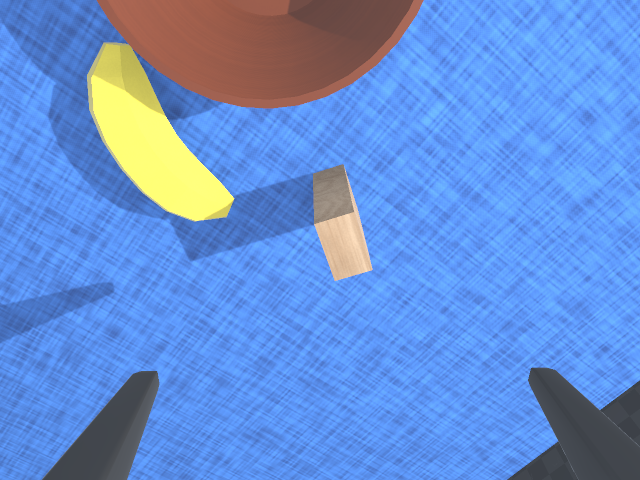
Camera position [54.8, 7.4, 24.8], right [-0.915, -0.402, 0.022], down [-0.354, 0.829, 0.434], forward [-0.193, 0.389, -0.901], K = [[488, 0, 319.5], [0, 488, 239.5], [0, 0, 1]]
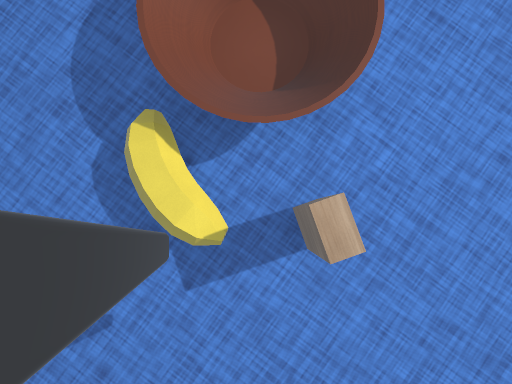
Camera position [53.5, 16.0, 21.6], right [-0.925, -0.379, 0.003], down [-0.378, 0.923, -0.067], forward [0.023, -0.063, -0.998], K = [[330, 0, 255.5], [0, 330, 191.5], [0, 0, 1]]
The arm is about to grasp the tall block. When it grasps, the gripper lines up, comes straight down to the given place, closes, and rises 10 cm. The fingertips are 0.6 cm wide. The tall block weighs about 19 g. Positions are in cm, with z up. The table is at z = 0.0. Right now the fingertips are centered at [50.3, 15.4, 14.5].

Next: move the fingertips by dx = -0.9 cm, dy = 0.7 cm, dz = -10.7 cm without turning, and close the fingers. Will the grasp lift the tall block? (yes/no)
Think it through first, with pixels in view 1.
Open fingertips: [234, 238] and [445, 238]
Their height above the table: 3.8 cm
Way in: clear.
The fingers overlap it by 2.8 cm from their tips.
Width at the pads: 1.8 cm
Once gripped, the pads press on it about 5° from head-on.
Weight: about 19 g
Center of mass: [339, 216], 1.0 cm horizontally from the middle of where it's gripped
The pads can hold that.
Answer: yes

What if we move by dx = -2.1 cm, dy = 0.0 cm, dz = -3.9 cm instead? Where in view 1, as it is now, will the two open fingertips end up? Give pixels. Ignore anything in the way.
[248, 318] and [533, 316]
